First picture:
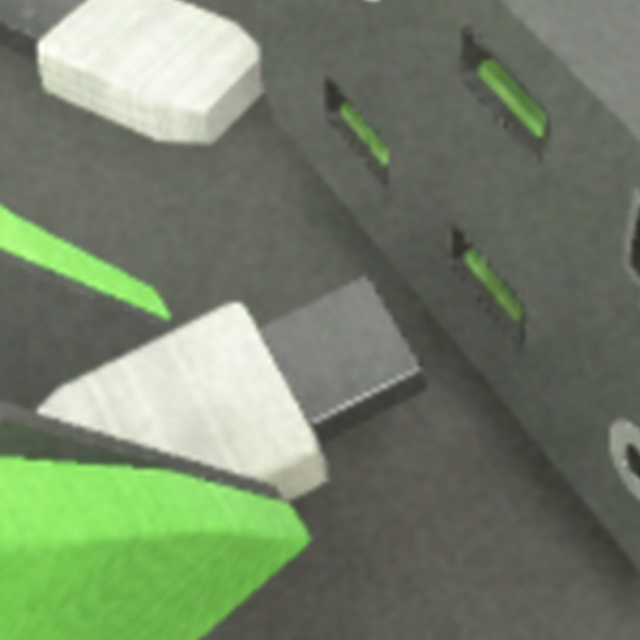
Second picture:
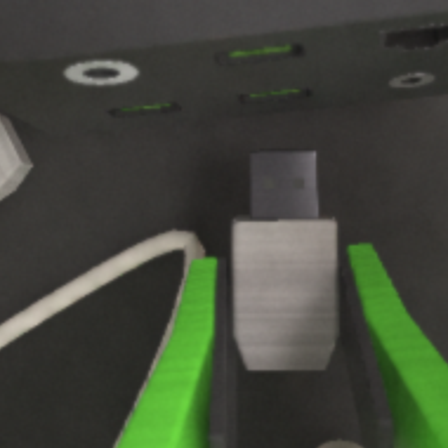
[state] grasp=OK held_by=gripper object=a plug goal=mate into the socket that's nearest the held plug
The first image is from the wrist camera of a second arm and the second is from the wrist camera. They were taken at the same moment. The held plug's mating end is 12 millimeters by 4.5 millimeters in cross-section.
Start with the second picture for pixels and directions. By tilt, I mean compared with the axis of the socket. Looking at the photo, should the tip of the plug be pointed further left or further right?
It should be pointed further left.
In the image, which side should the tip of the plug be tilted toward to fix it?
Left
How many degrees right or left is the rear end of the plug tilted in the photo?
4.6° left.
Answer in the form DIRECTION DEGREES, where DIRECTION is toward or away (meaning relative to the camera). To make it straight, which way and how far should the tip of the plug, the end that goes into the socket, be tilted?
away 13.7
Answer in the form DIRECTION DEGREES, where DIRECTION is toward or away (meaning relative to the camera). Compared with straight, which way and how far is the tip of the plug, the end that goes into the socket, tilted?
toward 13.7
